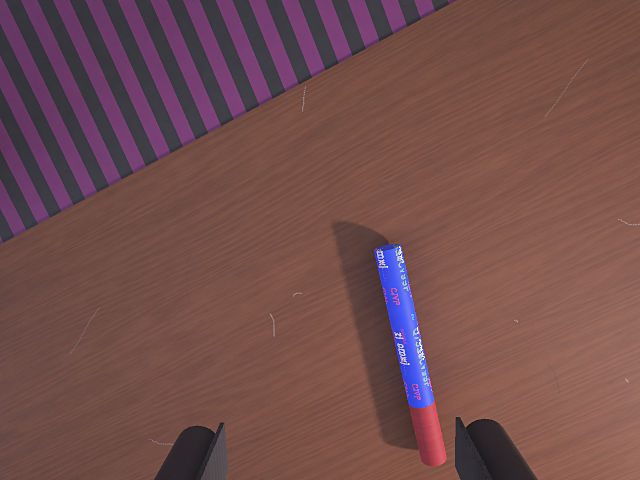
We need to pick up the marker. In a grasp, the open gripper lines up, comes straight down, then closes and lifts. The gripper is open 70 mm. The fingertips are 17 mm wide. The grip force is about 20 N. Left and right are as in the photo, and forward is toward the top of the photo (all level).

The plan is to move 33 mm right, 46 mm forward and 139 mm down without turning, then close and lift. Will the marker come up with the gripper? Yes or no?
No

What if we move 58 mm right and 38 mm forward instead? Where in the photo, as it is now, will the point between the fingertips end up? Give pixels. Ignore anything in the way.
(540, 326)
